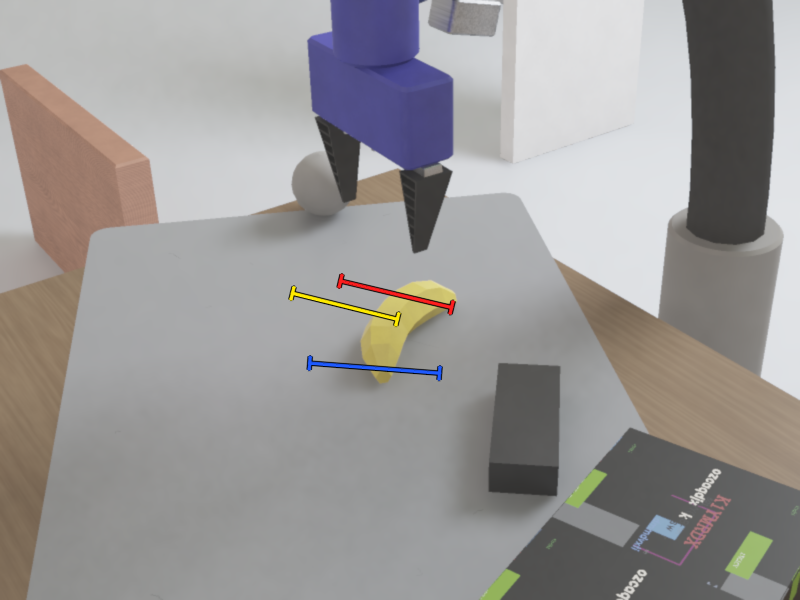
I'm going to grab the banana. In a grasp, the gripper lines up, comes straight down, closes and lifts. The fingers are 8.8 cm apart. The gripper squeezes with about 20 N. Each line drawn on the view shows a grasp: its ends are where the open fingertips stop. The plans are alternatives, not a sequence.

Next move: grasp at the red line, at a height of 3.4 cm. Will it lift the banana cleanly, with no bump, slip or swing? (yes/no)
no

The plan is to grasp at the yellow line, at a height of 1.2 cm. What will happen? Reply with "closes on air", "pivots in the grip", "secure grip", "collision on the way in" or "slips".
collision on the way in
